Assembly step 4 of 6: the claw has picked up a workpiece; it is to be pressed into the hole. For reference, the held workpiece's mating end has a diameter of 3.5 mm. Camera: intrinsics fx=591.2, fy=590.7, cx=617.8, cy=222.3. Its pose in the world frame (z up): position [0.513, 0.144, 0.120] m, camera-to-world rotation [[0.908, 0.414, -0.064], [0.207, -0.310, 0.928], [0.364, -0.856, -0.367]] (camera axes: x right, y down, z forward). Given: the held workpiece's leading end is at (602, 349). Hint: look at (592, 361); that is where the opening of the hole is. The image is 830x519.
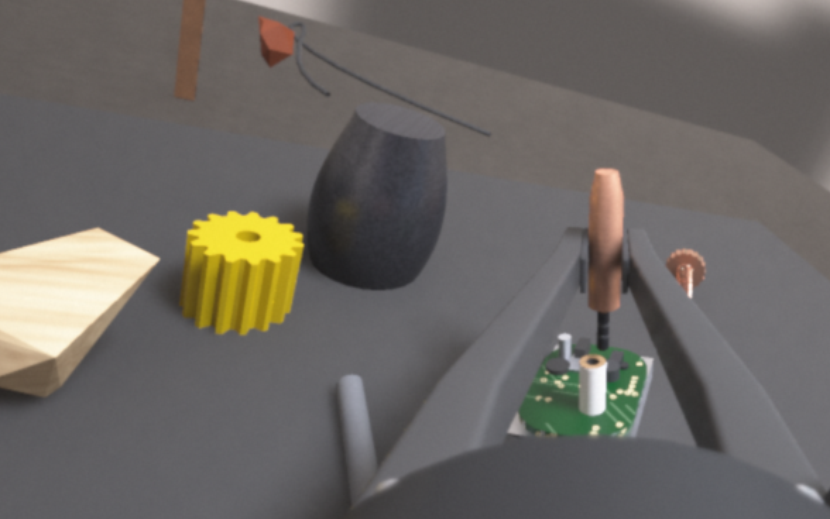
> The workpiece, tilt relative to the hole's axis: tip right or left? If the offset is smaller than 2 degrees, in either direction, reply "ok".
ok
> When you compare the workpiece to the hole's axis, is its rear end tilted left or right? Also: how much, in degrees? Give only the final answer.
0 degrees
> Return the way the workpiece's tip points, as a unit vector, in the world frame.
[0.34, 0.01, -0.94]
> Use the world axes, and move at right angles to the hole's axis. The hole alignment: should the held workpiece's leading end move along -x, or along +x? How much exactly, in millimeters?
-x, 1.9 mm
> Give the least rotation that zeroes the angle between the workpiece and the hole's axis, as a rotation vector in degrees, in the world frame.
[0, 0, 0]
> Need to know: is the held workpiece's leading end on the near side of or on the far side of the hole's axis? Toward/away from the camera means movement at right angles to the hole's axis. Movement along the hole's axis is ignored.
far side
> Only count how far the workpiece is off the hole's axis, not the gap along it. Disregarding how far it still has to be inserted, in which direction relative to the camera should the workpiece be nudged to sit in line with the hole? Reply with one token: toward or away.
toward
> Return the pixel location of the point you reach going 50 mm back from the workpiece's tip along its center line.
(606, 177)
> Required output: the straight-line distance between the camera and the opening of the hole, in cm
17.0 cm
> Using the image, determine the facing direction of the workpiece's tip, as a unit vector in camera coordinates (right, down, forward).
[-0.03, 0.94, 0.33]
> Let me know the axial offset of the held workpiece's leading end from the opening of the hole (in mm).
2.5 mm
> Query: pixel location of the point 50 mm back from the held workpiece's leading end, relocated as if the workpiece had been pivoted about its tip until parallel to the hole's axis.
(607, 177)
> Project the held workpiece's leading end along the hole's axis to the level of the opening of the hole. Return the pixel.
(602, 356)
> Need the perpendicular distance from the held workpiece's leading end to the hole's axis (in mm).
3.8 mm
